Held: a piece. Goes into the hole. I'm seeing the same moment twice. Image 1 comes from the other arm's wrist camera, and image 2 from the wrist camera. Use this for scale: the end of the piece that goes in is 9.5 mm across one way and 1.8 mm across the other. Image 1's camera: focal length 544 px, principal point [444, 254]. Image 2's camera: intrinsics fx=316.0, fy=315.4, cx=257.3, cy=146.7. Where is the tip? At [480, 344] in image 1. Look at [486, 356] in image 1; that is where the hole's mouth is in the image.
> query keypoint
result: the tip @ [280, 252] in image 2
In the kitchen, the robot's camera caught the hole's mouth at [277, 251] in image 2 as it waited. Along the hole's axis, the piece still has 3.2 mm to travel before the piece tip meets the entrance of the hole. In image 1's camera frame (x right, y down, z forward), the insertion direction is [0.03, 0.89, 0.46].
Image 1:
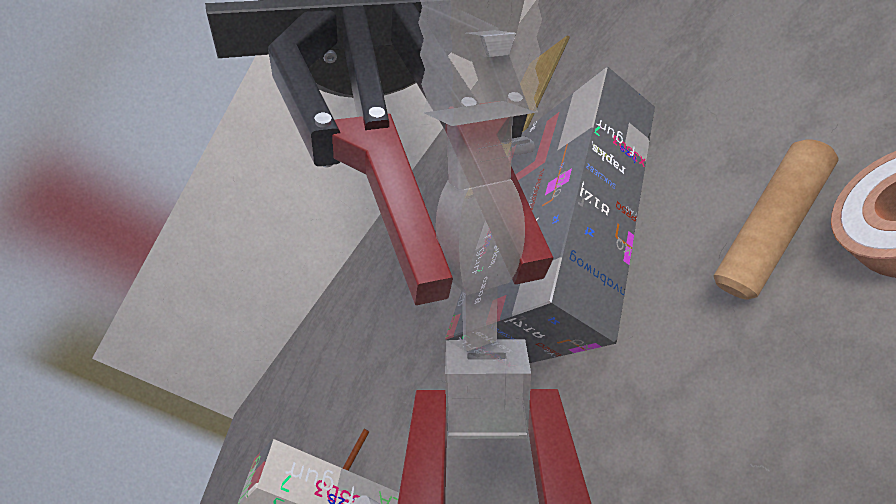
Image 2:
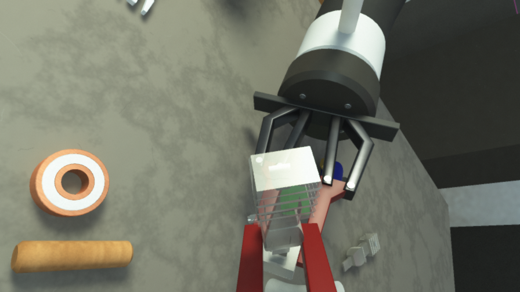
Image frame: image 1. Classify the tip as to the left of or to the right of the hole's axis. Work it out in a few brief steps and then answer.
Tip at [480, 344], hole at [486, 356]
Gap along the axis ≈ 3.2 mm
Pushed straight in, it lands at [480, 354]
Its miss has a component of 6.5 px to the left
Scale that way ≈ 3.71 px/mm
Offset = 6.5 / 3.71 = 1.8 mm
So: Left
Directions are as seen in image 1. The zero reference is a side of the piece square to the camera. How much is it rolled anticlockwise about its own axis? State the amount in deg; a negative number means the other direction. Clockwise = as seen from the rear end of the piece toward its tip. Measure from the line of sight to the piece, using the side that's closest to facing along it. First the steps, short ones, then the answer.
Across its tip, its midline runs from [465, 349] to [494, 339]
Square to the camera, that would run from [463, 344] to [496, 344]
So it's rolled about 30° anticlockwise
So: +30
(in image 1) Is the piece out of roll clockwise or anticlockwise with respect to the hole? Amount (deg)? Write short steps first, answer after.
Across its tip, its midline runs from [465, 349] to [494, 339]
Matched to the hole, that would run from [463, 344] to [496, 344]
So it's rolled about 28° anticlockwise
So: 28° anticlockwise
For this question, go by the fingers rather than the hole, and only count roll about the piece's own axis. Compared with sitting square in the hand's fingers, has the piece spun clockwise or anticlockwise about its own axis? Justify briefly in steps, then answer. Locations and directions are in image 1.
Across its tip, its midline runs from [465, 349] to [494, 339]
Square in the fingers, that would run from [464, 348] to [495, 341]
So it's rolled about 8° anticlockwise
So: Anticlockwise
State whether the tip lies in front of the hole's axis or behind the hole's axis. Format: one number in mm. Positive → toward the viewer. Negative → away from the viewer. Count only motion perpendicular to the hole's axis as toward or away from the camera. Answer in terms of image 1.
-0.7
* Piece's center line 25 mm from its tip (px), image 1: [479, 262]
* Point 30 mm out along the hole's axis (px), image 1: [487, 257]
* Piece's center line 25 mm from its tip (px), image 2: [281, 236]
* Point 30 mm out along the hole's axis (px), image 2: [278, 232]
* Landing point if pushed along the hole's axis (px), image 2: [280, 253]
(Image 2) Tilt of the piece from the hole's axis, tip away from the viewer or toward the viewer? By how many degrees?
0°
